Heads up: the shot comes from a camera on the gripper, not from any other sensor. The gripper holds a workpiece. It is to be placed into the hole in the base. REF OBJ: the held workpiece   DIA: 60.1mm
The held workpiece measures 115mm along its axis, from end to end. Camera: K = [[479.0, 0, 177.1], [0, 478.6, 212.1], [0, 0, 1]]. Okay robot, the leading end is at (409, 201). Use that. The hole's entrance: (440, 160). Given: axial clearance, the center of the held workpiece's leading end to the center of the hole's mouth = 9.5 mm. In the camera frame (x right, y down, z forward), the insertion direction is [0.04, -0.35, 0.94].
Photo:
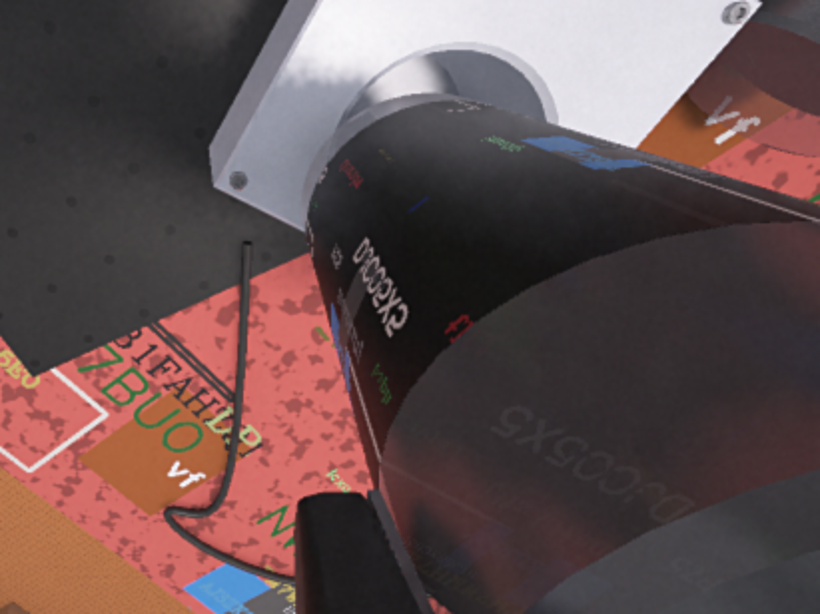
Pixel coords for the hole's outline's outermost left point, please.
(334, 159)

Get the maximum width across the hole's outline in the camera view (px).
230

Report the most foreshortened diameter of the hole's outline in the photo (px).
190

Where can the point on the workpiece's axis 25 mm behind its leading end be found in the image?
(442, 236)

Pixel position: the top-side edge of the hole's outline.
(462, 49)

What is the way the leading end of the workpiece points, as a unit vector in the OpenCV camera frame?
[0.14, -0.35, 0.93]

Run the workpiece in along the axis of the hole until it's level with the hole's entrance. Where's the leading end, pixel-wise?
(396, 190)

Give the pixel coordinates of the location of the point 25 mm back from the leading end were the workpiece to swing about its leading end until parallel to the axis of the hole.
(454, 236)

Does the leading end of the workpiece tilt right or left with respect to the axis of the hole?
Right

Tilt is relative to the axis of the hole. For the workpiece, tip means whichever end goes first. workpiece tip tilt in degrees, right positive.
6

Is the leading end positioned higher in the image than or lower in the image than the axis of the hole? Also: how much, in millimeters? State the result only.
9 mm lower

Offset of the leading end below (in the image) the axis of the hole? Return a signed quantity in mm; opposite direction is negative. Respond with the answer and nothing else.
9
